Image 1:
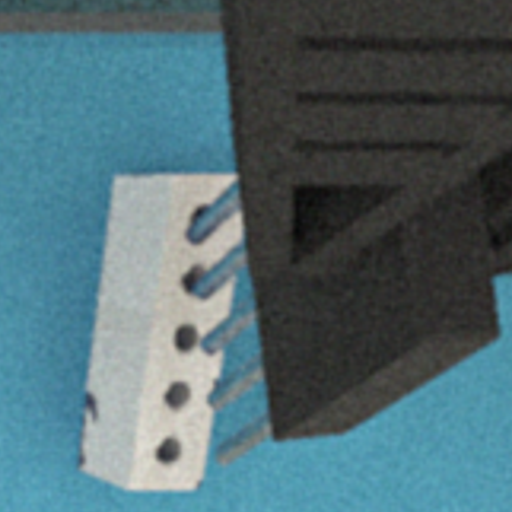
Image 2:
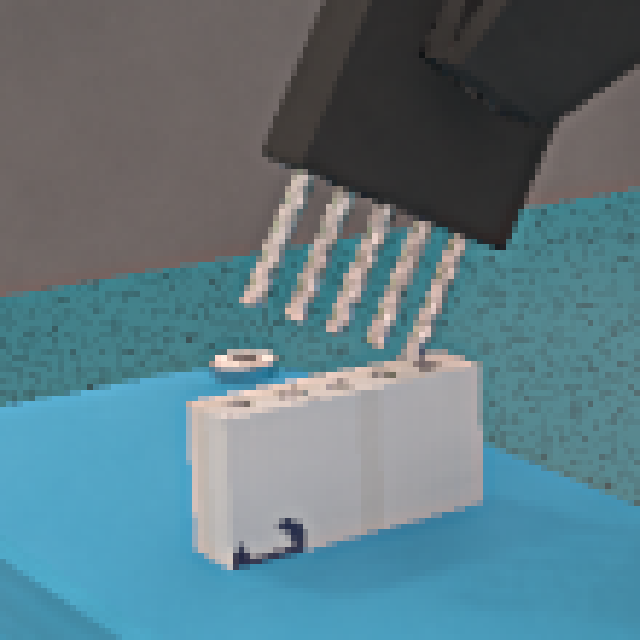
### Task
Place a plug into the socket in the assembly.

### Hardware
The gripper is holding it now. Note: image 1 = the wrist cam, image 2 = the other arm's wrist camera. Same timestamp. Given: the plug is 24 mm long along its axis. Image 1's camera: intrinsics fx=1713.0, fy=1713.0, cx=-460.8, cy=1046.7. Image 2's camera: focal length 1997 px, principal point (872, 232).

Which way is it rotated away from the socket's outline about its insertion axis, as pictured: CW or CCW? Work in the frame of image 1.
CCW

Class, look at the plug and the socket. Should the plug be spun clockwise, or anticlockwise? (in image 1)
clockwise

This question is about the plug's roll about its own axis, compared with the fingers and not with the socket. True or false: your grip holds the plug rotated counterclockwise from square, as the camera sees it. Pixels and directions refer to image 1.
True

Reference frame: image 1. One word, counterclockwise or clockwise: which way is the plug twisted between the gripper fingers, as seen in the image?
counterclockwise

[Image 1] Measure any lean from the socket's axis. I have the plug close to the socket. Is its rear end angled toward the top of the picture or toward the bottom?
Top
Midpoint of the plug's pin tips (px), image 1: (209, 344)
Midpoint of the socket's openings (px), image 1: (187, 338)
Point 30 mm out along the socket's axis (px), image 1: (433, 385)
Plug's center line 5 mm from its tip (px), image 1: (250, 311)
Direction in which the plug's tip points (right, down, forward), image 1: [-0.10, 0.00, 1.00]
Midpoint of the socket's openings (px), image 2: (339, 383)
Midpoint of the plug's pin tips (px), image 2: (335, 332)
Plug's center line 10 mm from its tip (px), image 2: (392, 192)
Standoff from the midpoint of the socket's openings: 3.5 mm
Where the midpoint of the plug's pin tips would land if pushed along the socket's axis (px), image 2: (337, 383)
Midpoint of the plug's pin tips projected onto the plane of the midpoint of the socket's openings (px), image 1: (187, 340)

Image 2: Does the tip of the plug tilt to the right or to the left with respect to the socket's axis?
Left

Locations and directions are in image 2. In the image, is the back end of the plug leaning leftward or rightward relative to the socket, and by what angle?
Rightward, 24°
